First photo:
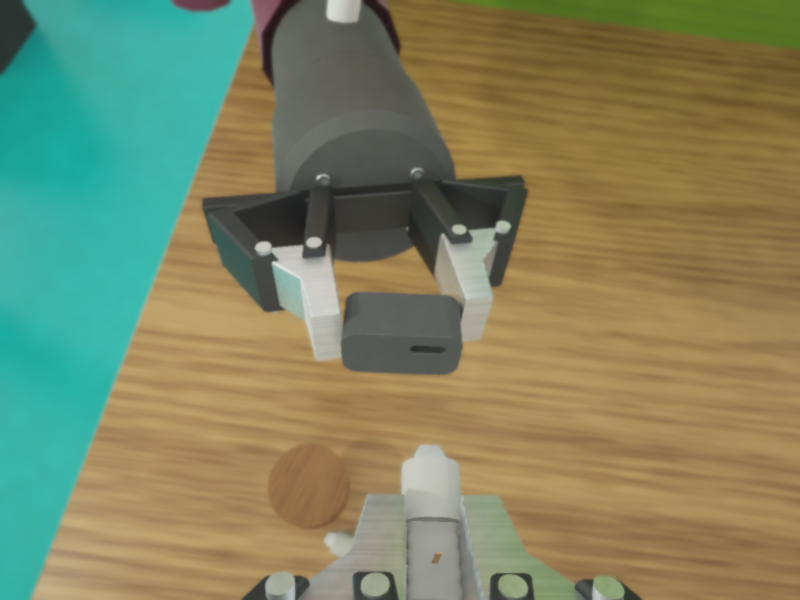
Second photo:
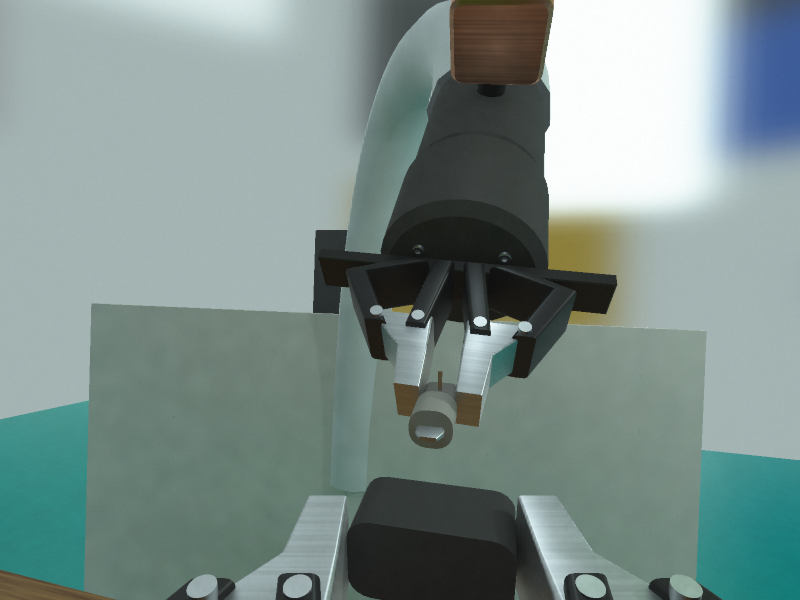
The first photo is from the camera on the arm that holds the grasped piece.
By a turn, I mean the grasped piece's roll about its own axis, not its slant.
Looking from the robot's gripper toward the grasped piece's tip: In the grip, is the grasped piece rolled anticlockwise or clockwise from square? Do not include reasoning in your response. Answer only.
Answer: clockwise
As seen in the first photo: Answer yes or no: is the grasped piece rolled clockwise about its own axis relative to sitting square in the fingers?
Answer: yes
